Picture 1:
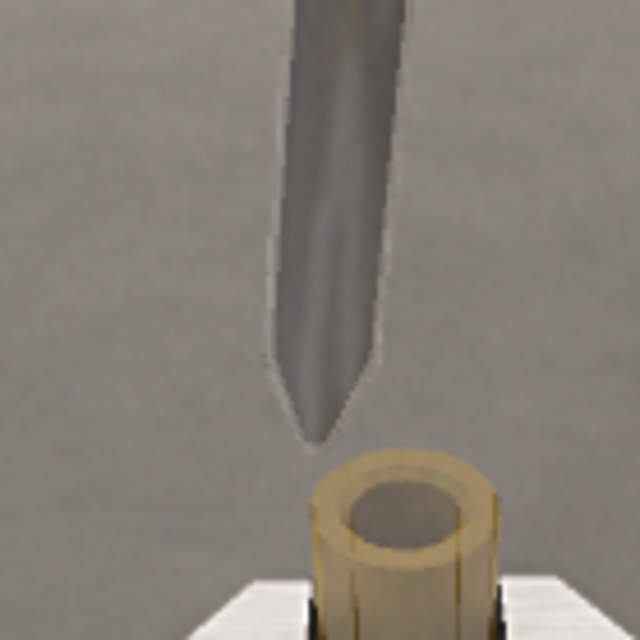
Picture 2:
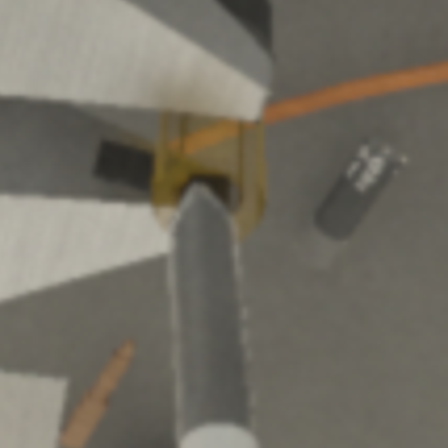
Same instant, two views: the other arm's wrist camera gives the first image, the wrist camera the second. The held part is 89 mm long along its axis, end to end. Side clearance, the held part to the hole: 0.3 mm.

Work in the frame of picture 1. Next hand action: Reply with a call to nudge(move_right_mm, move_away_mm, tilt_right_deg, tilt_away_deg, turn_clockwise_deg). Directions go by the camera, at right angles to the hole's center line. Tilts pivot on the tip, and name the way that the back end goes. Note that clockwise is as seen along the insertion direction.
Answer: nudge(6.8, 2.8, -6, -6, 0)
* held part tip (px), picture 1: (314, 447)
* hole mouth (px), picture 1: (405, 505)
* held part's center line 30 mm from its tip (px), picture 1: (344, 67)
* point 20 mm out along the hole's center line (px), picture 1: (402, 293)
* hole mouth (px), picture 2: (208, 203)
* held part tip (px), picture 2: (198, 190)
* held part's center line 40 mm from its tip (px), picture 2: (216, 420)
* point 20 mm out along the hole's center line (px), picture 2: (204, 288)
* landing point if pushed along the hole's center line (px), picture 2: (200, 157)
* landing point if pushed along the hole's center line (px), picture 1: (319, 531)

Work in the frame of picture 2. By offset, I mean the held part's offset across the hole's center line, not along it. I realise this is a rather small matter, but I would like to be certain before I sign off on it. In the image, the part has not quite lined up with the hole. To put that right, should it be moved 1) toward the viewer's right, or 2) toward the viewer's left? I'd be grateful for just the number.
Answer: 1

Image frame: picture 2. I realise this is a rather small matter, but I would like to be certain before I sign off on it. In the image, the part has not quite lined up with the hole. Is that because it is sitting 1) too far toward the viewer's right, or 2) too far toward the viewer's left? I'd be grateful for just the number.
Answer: 2
